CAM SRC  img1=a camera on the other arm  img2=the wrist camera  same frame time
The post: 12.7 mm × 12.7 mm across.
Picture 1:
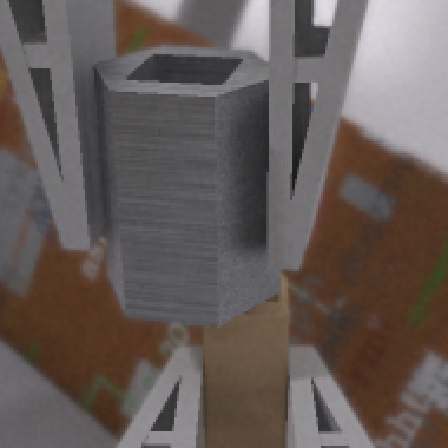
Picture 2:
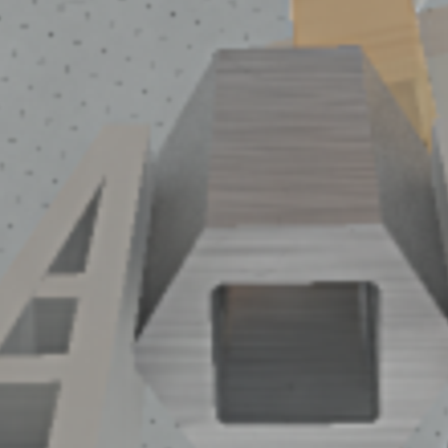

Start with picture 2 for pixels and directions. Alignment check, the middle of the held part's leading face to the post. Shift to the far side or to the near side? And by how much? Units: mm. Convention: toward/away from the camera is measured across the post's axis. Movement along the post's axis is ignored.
near side, 1.5 mm

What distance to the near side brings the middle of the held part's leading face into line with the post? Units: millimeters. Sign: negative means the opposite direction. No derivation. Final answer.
+1.5

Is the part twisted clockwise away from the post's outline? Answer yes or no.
Yes

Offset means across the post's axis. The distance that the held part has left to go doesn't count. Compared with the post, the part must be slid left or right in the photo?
Right

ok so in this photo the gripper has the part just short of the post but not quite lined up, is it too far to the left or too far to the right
too far to the left
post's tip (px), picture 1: (245, 285)
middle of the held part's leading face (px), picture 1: (192, 285)
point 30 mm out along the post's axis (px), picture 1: (245, 89)
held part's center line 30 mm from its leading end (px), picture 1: (186, 89)
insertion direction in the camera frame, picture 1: [0.01, 0.89, 0.45]
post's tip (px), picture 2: (372, 133)
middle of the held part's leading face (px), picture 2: (291, 154)
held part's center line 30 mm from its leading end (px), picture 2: (296, 334)
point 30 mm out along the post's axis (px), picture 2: (394, 310)
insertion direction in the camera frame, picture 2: [0.03, -0.36, 0.93]
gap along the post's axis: 0.2 mm
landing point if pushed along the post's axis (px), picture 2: (291, 153)
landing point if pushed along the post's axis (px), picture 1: (192, 286)
